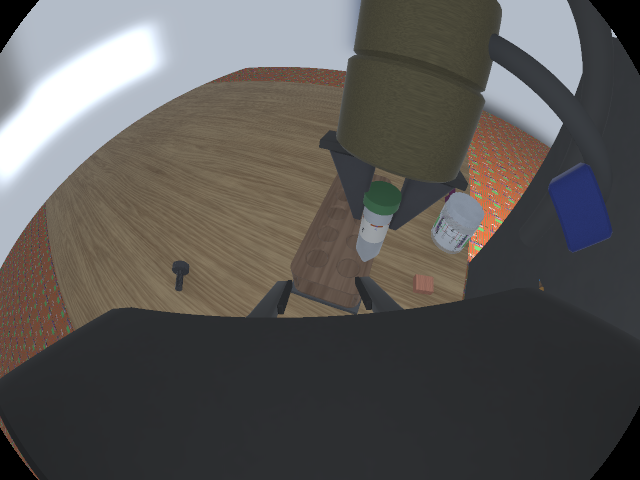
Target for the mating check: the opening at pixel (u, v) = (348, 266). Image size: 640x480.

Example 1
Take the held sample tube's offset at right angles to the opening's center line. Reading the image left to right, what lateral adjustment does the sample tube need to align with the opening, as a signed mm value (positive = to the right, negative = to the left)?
-13.0 mm
